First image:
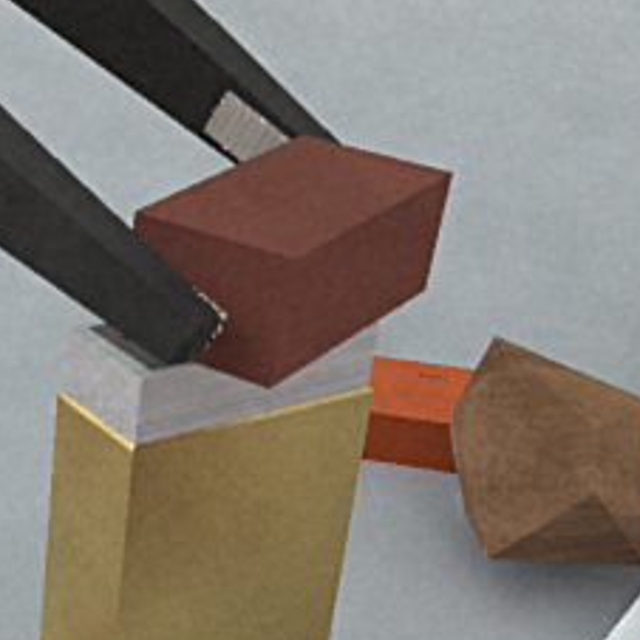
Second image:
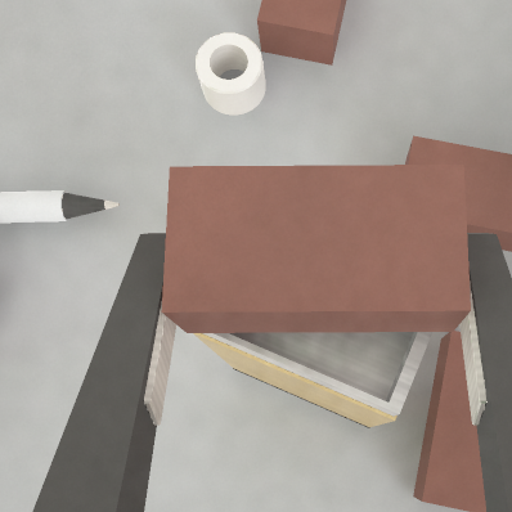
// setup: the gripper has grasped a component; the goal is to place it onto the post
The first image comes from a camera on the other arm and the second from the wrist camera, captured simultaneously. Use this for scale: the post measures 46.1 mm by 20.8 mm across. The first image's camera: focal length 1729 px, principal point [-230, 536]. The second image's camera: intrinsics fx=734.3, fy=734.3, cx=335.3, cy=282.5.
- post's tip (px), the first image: [223, 324]
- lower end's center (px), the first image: [276, 314]
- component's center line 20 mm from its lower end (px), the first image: [298, 193]
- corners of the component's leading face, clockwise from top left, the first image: [117, 337], [281, 249], [425, 292], [270, 390]
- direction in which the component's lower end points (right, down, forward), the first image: [-0.02, 0.86, 0.52]
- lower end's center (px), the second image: [319, 267]
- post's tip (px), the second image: [312, 320]
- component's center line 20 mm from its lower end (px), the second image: [316, 237]
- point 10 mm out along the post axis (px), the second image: [312, 311]
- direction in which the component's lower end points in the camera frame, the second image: [0.01, 0.24, 0.97]
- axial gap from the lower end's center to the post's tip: 0.5 cm
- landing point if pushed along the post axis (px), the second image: [319, 273]
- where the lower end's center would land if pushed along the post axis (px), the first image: [272, 343]
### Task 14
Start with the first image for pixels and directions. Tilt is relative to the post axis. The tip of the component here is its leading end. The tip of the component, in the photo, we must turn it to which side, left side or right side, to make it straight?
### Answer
right
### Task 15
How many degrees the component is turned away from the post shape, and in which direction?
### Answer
23° counterclockwise
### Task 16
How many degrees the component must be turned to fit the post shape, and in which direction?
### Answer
23° clockwise
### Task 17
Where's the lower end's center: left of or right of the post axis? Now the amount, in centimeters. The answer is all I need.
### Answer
right, 0.8 cm
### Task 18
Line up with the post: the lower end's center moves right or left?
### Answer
left
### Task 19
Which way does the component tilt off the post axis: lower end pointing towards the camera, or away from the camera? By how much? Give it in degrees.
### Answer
towards, 1°
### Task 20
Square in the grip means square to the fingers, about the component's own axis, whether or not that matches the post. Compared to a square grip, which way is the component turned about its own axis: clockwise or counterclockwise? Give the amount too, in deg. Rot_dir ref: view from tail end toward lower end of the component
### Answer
0°
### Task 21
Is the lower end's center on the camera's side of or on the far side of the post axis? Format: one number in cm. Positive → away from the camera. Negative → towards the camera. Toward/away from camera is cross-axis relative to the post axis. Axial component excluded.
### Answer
-0.6
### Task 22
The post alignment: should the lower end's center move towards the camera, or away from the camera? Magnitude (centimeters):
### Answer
away, 0.6 cm
